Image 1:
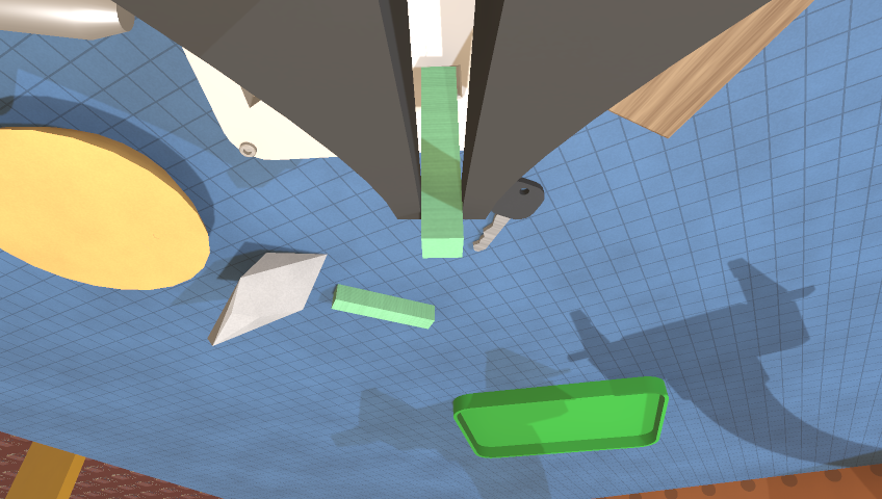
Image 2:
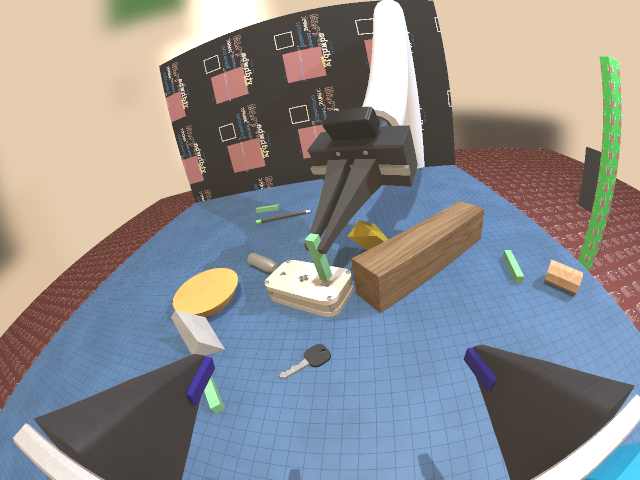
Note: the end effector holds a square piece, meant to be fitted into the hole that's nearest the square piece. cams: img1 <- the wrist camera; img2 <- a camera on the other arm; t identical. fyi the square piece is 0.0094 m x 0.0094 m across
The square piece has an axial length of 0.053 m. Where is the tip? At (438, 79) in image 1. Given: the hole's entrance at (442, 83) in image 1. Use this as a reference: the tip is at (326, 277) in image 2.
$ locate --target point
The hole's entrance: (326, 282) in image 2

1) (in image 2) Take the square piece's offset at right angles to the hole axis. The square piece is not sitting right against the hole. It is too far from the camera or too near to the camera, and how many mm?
Too far from the camera, by 3.6 mm.
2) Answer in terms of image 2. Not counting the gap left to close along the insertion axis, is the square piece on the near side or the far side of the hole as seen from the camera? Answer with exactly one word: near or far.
far
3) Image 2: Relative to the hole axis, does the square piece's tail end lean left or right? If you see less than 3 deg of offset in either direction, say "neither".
left
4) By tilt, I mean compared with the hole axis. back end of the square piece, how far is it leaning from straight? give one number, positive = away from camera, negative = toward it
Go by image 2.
-8.9°
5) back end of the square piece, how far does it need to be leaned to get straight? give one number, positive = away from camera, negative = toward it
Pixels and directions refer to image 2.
+8.9°
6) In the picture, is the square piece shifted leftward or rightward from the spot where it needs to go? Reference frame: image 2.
It's shifted rightward.
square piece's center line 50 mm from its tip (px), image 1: (442, 236)
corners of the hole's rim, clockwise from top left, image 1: (423, 69), (458, 66), (460, 96), (427, 98)
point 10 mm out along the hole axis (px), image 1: (442, 104)
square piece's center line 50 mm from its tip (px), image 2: (312, 240)
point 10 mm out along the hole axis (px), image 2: (324, 275)
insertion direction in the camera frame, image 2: [0.18, 0.87, 0.47]
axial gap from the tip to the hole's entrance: 4.0 mm
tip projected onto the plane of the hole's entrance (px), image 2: (327, 280)
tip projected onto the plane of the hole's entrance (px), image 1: (438, 71)
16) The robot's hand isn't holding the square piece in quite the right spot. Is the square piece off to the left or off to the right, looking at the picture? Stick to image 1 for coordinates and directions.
It's off to the left.
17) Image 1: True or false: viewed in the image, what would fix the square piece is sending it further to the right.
True
